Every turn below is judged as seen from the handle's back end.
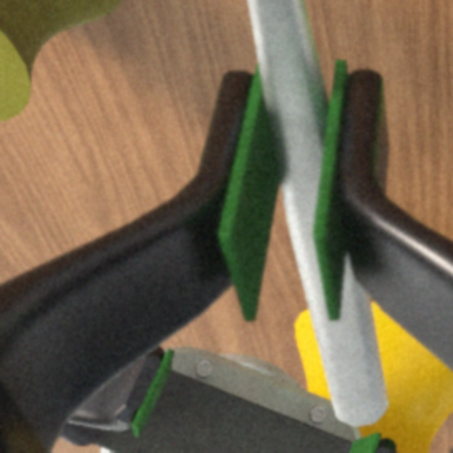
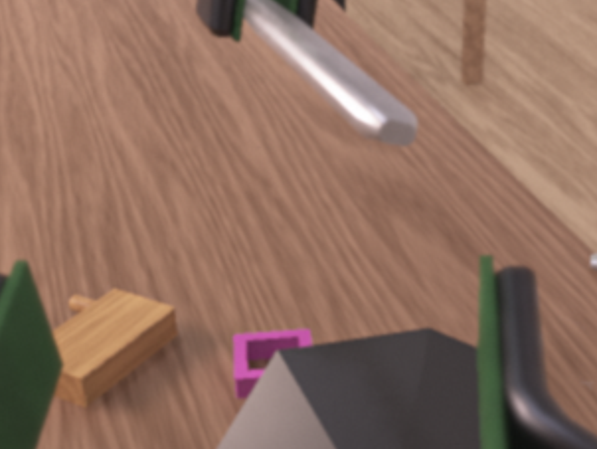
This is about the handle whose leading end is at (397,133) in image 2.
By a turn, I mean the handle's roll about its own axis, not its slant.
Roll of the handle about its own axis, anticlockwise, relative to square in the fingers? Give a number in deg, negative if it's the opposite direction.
9
